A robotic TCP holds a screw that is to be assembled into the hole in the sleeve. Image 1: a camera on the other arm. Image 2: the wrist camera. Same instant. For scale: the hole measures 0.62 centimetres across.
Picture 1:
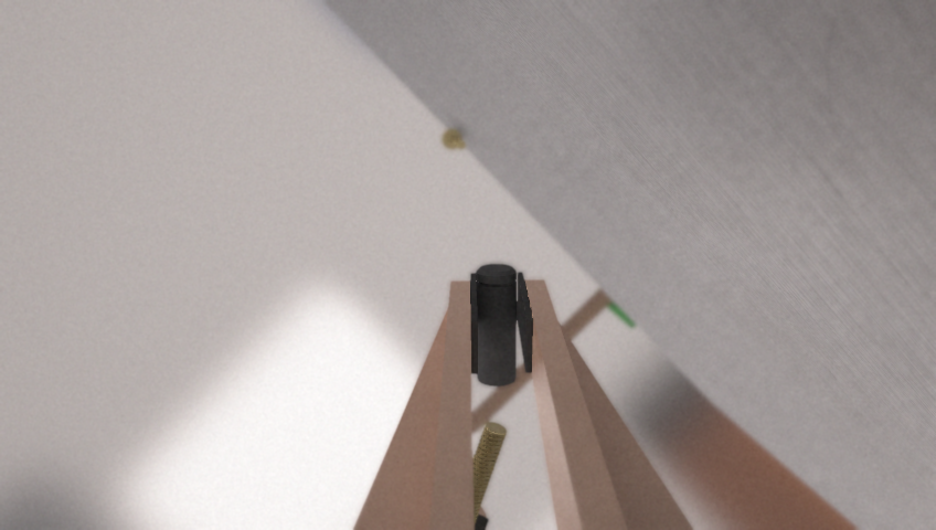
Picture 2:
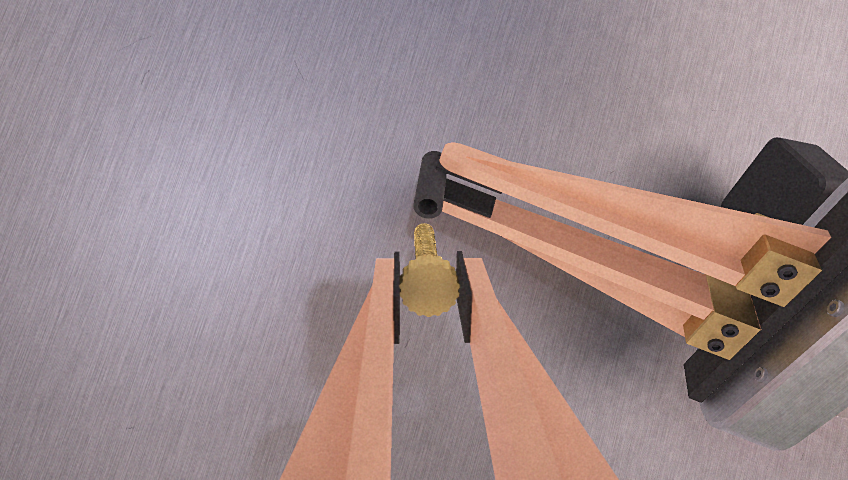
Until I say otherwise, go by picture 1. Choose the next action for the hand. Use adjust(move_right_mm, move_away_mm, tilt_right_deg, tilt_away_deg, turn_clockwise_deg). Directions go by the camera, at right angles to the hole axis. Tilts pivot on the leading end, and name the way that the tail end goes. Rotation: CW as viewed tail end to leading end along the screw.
adjust(0.1, 0.0, 18, 3, 0)
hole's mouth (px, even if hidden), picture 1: (496, 378)
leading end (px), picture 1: (496, 427)
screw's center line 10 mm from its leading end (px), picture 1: (483, 463)
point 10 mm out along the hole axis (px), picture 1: (496, 416)
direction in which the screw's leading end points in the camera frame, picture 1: [0.30, -0.93, -0.19]
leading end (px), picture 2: (424, 232)
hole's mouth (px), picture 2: (427, 206)
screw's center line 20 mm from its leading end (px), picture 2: (426, 260)
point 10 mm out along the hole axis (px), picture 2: (424, 226)
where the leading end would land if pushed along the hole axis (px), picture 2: (427, 206)
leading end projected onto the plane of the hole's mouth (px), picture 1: (496, 378)
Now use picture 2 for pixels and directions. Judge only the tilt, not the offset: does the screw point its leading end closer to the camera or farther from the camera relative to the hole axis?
farther
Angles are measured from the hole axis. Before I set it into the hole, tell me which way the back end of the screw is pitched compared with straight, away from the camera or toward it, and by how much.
Toward the camera by 18°
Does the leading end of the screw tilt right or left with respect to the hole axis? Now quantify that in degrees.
5 degrees left
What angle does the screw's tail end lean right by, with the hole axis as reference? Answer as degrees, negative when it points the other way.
+5
